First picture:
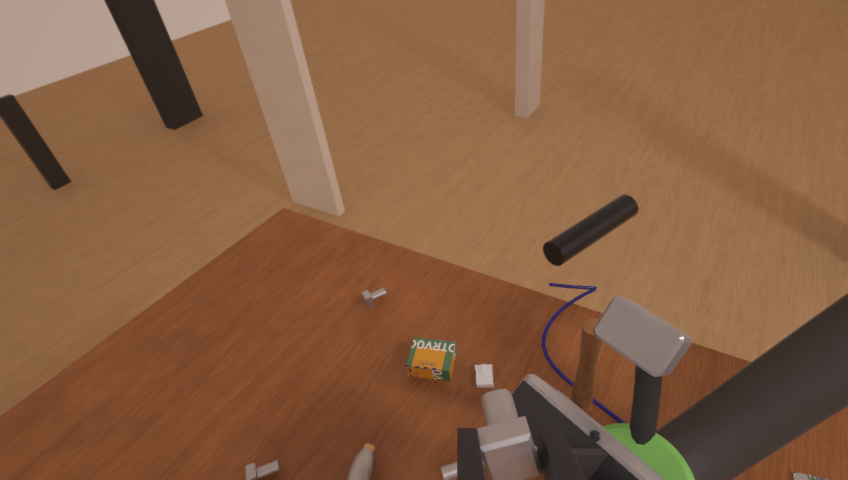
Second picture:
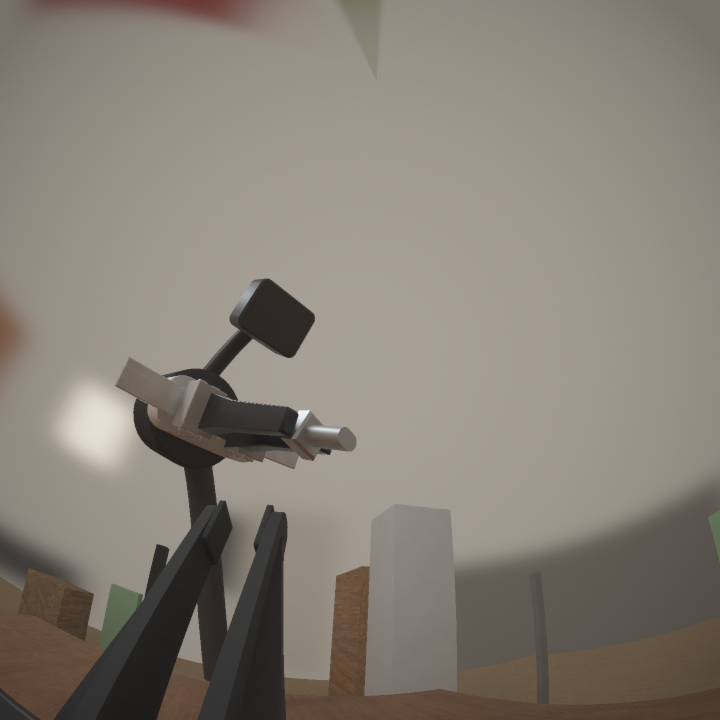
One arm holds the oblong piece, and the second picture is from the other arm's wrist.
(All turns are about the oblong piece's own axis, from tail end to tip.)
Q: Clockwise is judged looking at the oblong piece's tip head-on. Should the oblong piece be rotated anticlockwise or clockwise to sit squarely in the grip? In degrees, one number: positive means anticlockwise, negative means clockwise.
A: +18
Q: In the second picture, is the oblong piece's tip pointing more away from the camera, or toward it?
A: Toward
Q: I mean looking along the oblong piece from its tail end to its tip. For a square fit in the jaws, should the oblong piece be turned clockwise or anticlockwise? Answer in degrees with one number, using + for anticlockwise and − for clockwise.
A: -18
